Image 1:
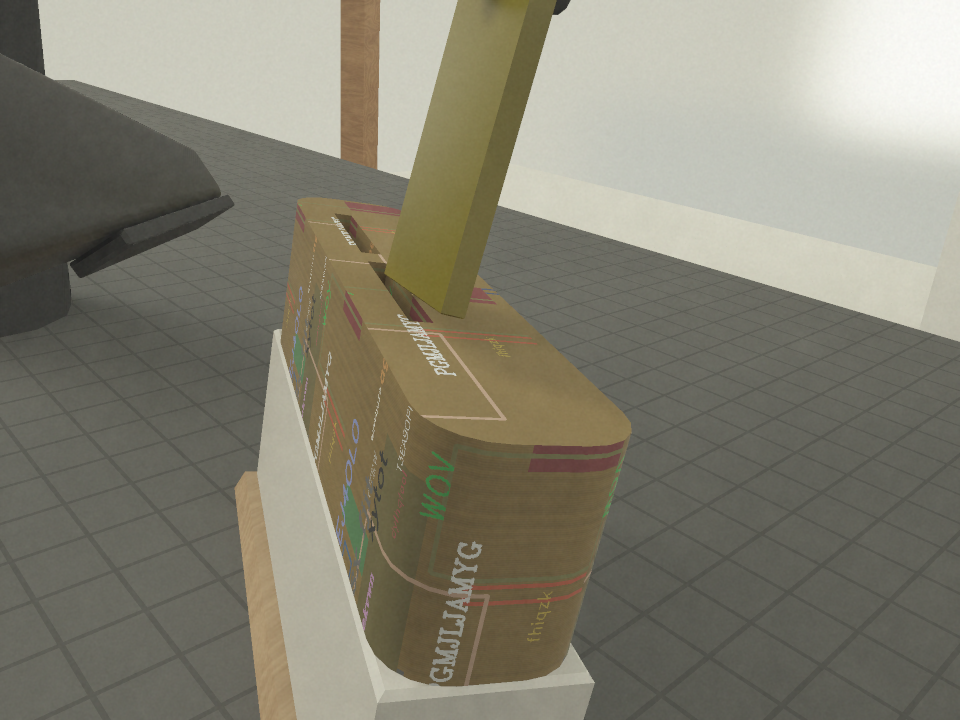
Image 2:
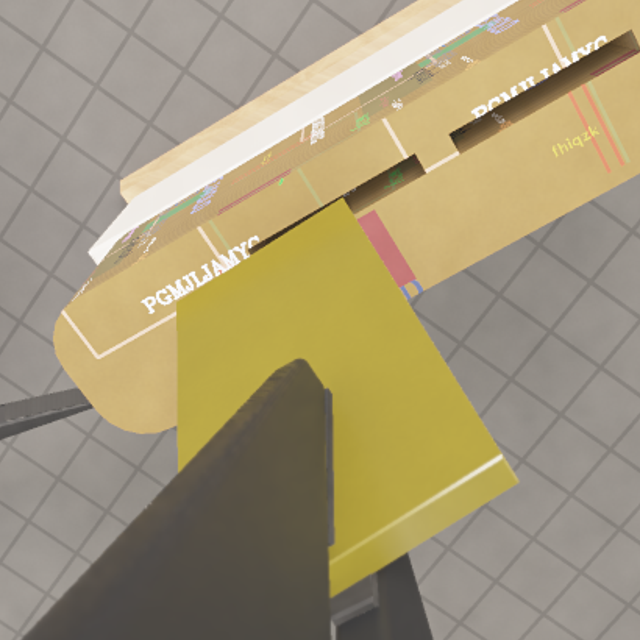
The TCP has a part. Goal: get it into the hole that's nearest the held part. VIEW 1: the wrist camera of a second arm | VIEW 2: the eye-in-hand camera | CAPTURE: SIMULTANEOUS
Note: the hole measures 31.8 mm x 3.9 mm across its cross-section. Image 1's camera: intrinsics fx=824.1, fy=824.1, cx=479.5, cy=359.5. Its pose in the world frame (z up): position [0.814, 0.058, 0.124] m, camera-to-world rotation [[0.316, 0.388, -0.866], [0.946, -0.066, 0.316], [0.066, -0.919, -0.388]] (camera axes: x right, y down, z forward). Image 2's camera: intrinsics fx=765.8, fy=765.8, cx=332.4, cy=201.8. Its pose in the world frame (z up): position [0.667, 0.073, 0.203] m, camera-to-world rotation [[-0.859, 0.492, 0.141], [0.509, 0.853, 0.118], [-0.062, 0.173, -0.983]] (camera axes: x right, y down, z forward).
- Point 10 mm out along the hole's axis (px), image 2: (336, 231)
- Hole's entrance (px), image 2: (335, 212)
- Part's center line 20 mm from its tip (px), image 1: (455, 166)
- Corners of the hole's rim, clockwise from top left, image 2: (247, 249), (414, 153), (426, 173), (259, 268)
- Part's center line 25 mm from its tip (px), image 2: (286, 333)
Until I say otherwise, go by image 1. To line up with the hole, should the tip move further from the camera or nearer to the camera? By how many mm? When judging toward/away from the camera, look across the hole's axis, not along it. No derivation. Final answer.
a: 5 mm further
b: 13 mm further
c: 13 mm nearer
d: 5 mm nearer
b
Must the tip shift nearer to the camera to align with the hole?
No
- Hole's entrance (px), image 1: (397, 289)
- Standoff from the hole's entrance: 3 mm
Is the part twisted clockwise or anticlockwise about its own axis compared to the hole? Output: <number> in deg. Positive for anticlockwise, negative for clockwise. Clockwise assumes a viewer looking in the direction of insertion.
0
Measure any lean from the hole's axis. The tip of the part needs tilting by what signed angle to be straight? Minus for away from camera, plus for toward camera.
-10°
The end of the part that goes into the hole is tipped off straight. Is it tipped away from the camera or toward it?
toward
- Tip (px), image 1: (419, 294)
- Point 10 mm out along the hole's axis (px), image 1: (407, 231)
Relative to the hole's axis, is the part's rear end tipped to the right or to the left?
Right
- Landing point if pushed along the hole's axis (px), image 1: (416, 315)
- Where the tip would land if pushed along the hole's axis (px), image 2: (266, 250)
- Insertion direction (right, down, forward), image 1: [-0.19, 0.92, 0.34]
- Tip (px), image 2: (265, 257)
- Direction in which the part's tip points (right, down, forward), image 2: [-0.19, -0.33, 0.92]
